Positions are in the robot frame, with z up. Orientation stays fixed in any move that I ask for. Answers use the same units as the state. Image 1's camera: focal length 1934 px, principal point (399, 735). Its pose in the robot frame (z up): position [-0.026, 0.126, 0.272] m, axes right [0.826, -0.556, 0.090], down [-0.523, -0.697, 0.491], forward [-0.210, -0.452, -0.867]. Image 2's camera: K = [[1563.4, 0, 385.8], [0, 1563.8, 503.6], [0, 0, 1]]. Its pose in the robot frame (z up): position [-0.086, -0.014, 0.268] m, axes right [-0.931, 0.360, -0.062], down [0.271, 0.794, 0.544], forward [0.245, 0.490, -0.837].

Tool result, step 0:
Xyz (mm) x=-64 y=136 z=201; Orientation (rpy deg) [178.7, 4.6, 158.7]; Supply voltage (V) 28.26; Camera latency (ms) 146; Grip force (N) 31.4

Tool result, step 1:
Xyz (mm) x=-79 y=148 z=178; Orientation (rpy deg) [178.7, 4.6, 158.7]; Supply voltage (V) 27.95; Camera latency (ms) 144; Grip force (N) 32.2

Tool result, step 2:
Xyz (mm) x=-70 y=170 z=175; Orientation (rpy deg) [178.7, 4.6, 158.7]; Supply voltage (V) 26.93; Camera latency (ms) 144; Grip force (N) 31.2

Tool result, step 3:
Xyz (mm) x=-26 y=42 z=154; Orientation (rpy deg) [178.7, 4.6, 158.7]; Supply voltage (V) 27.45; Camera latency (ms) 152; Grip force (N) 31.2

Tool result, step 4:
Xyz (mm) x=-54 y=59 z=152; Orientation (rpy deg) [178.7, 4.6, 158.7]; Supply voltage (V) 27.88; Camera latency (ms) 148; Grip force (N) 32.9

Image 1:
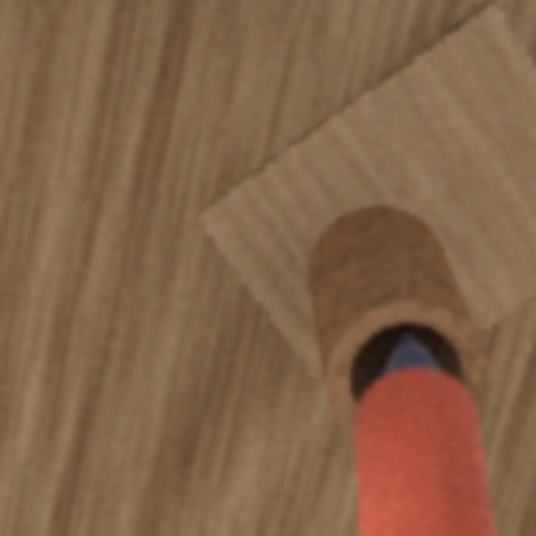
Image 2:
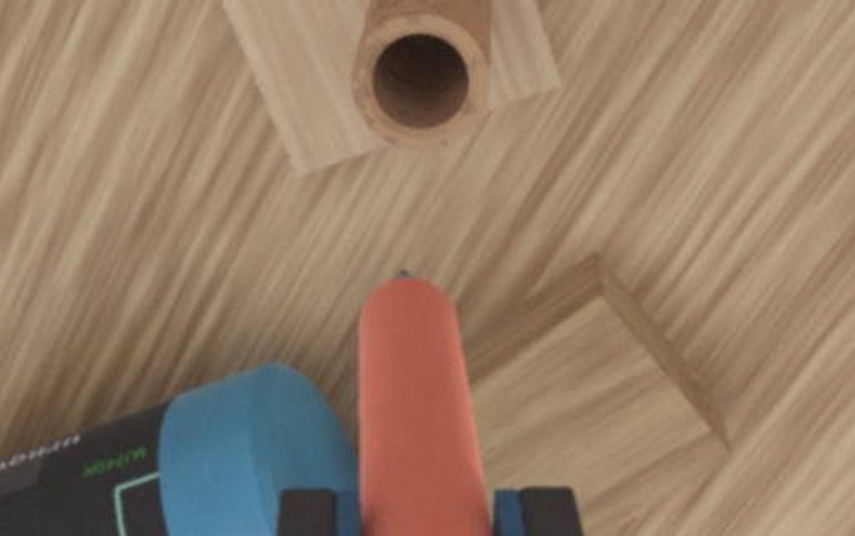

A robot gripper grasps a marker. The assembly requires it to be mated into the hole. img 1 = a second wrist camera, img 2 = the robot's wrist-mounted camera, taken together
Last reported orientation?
[178.7, 4.6, 158.7]
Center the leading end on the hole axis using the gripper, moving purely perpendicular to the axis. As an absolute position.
x=-60 y=45 z=152
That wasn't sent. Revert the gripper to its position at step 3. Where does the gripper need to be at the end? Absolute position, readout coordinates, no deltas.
x=-26 y=42 z=154
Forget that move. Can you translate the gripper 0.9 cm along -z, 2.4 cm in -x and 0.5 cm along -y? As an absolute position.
x=-78 y=54 z=143
